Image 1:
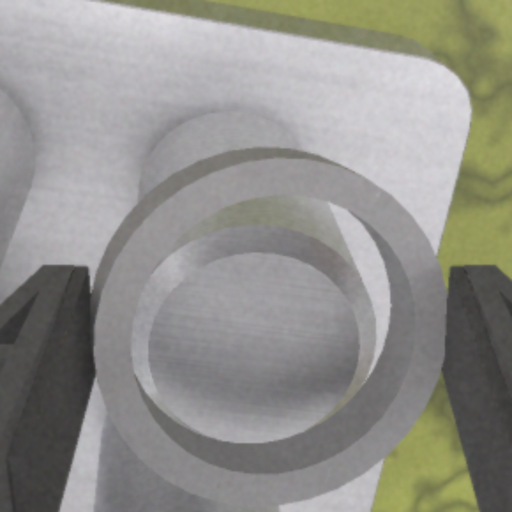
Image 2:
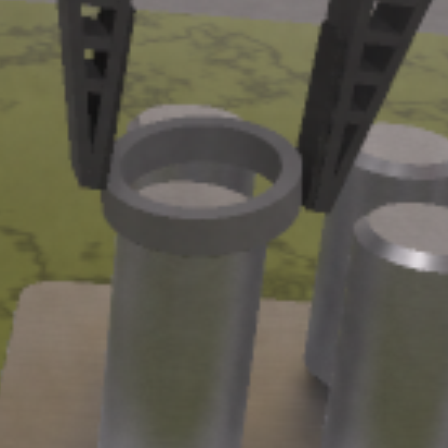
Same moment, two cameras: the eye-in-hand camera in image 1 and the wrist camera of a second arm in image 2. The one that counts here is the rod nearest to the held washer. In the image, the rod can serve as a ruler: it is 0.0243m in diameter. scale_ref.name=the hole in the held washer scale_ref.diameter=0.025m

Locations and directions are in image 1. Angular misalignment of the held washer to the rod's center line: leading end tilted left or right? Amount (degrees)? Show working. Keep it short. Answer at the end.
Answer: Leading end at [260, 316]
10 mm back along its center line: [287, 351]
If it were straight, that would be at [270, 366]
The difference has a component of 18.9 px right
At about 12.12 px/mm, that's 18.9 / 12.12 = 1.6 mm
Its tail end leans asin(1.6 / 10) = 9° that way, so its leading end points left
So: Left, 9 degrees
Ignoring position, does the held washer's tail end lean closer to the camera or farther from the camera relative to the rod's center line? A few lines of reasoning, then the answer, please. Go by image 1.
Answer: Leading end at [260, 316]
10 mm back along its center line: [287, 351]
If it were straight, that would be at [270, 366]
The difference has a component of 11.0 px closer to the camera
At about 10.8 px/mm, that's 11.0 / 10.8 = 1.0 mm
Its tail end leans asin(1.0 / 10) = 6° that way, so its leading end points farther from the camera
So: Closer
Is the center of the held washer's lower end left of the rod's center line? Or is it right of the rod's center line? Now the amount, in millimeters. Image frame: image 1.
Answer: Right, 1.1 mm
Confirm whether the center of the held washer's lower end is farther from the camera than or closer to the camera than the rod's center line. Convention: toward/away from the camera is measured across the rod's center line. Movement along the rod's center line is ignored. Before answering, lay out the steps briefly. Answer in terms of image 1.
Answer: Image 1: leading end at [260, 316], rod at [254, 351]
Image 2: leading end at [201, 202], rod at [195, 206]
Let g be the gap along the axis, d the offset away from image 1's camera, and s the offset to the right in image 1
s ≈ 1.1 mm
In image 1 it looks -3.1 mm out along the axis: 0.45 g + 0.89 d - 0.01 s = -3.1
In image 2 it looks 0.8 mm out along the axis: 0.92 g + 0.36 d - 0.15 s = 0.8
Solving: g = 3.0 mm, d = -5.0 mm
So: Closer
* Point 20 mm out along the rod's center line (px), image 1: [274, 466]
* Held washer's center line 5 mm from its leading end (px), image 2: [201, 174]
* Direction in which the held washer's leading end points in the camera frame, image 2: [0.01, 0.84, 0.54]
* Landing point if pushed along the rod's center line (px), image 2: [199, 219]
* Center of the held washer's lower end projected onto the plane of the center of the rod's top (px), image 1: [258, 302]
